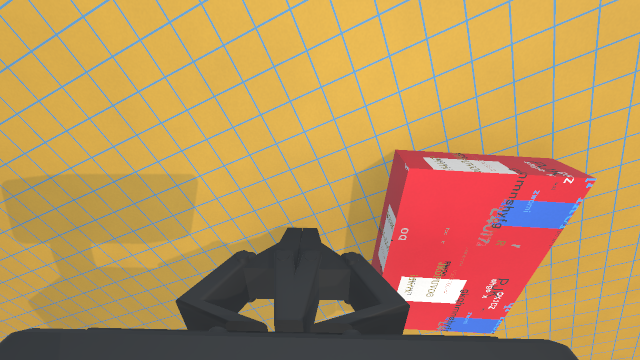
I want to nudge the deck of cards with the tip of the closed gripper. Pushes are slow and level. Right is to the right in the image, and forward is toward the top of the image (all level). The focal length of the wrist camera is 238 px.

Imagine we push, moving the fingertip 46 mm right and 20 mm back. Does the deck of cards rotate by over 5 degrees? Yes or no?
Yes

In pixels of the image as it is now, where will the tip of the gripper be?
[396, 274]

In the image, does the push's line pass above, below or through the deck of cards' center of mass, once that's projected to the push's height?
Below it
